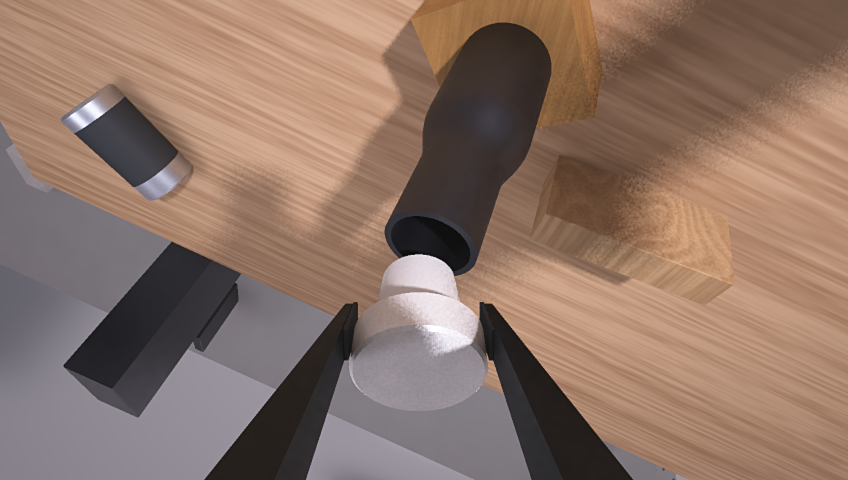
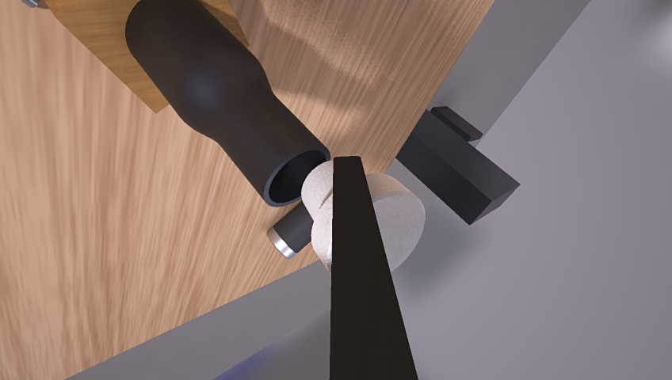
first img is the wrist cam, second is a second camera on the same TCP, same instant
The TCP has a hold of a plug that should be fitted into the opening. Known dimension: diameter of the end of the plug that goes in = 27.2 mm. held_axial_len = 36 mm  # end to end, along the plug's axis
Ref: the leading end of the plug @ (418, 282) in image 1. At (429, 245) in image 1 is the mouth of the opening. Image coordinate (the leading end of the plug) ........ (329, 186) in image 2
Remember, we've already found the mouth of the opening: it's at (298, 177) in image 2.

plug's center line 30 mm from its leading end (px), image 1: (418, 355)
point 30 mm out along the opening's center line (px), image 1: (398, 321)
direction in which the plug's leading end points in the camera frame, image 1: [0.00, -0.62, 0.79]
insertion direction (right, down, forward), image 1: [0.32, -0.73, 0.60]
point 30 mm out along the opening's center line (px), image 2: (346, 231)
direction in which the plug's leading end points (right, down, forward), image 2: [-0.46, -0.50, 0.73]
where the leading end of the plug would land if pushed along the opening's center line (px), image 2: (314, 171)
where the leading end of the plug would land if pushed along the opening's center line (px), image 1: (427, 259)
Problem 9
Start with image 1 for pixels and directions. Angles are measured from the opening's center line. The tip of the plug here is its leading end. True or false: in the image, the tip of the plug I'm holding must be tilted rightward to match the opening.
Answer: True
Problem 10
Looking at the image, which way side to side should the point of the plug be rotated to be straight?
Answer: Right
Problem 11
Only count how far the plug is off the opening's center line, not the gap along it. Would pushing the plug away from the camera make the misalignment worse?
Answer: Yes
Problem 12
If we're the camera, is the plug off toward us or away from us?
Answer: away from us
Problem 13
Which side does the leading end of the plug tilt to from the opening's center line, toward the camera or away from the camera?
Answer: away
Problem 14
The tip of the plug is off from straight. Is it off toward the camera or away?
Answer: away
